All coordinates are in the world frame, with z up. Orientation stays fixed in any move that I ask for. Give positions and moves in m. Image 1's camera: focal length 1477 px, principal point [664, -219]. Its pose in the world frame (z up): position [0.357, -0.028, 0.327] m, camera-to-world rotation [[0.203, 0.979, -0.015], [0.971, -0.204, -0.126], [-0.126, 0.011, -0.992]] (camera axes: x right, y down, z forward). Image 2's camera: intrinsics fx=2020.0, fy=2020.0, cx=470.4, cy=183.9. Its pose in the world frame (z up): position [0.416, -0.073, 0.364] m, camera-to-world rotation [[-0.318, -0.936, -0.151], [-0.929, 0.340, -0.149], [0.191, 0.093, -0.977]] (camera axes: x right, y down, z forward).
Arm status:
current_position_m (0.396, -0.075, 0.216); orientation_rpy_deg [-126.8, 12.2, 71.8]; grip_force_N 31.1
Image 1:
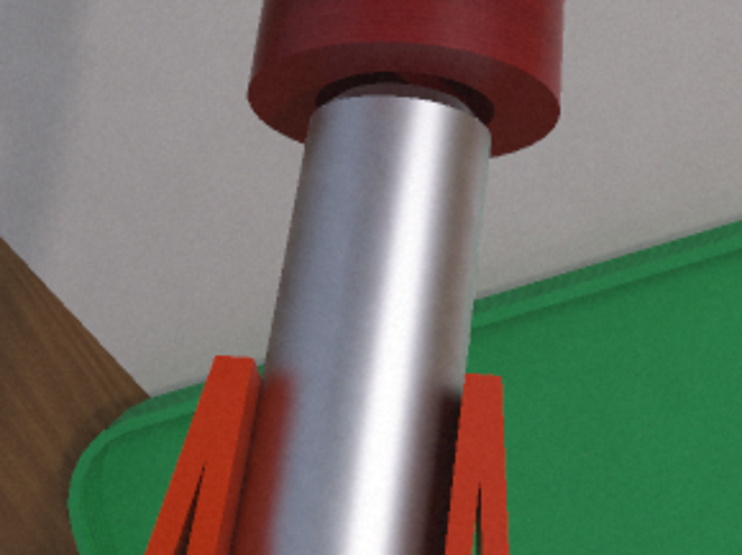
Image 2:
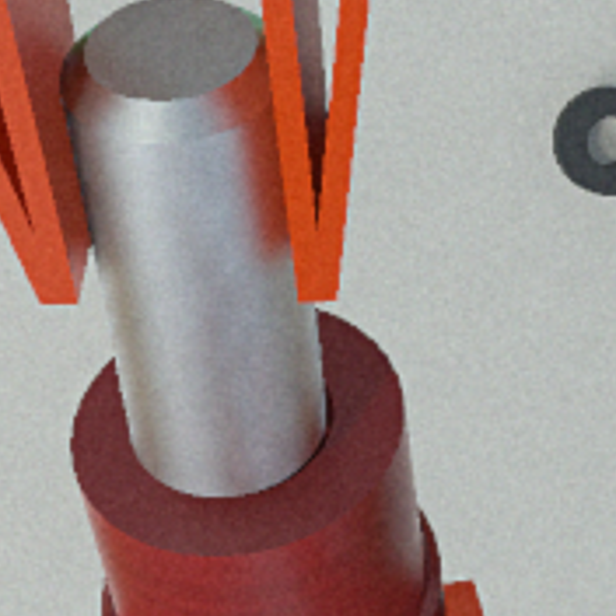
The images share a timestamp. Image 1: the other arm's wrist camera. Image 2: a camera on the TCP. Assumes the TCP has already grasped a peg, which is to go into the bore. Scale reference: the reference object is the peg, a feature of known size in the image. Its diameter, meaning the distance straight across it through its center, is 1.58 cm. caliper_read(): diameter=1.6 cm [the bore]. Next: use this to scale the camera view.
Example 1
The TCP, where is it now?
(0.396, -0.075, 0.216)
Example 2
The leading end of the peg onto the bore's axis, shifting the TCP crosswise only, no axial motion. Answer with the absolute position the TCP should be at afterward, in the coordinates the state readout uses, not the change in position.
(0.398, -0.076, 0.214)
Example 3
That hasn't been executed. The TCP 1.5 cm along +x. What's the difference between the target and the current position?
(0.015, 0.000, 0.000)
